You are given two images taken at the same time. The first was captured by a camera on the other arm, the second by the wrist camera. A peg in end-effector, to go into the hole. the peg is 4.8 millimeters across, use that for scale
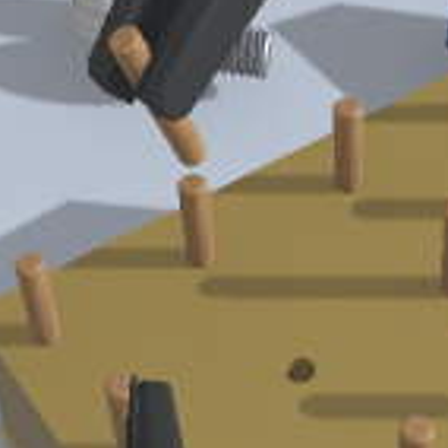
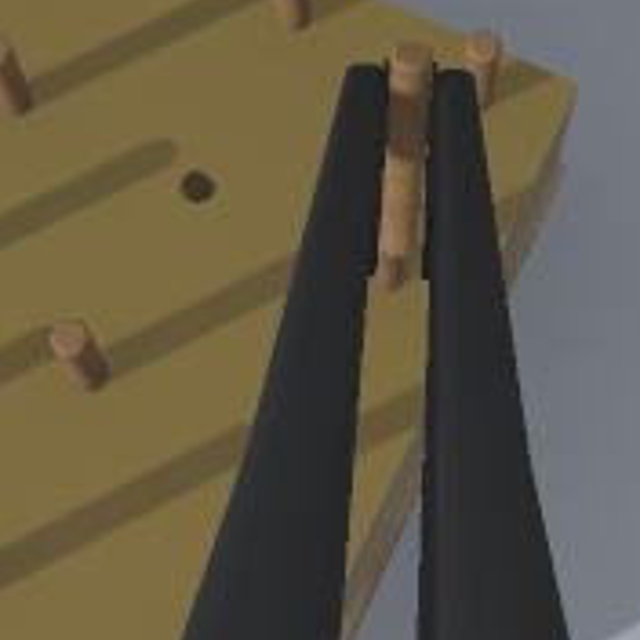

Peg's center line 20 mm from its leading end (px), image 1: [154, 89]
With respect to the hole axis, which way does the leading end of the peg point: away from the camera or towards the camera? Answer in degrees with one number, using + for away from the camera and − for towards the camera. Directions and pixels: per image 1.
15
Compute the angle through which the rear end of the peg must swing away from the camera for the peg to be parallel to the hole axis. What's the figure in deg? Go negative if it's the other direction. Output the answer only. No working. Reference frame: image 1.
15
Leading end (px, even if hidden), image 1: [193, 155]
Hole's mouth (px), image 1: [299, 370]
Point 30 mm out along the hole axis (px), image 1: [291, 235]
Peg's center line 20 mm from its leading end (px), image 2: [406, 136]
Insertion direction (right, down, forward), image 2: [-0.02, 0.46, 0.89]
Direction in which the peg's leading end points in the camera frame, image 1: [0.38, 0.41, 0.83]
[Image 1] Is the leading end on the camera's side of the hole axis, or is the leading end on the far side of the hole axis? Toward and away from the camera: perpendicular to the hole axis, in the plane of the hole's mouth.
Far side
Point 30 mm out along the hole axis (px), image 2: [176, 99]
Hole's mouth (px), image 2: [198, 186]
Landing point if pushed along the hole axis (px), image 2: [396, 294]
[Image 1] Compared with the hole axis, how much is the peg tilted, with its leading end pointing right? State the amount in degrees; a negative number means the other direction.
13
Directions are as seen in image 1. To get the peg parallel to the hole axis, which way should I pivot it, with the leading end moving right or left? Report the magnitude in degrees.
13° left
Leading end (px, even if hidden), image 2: [399, 244]
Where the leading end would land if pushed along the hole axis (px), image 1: [205, 244]
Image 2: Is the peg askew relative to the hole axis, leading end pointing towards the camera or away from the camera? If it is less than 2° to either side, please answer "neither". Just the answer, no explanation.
Towards
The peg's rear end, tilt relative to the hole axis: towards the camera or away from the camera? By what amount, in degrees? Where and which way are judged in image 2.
20° away
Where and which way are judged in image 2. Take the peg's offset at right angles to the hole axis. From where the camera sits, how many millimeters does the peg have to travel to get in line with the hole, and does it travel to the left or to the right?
25.8 mm, to the left
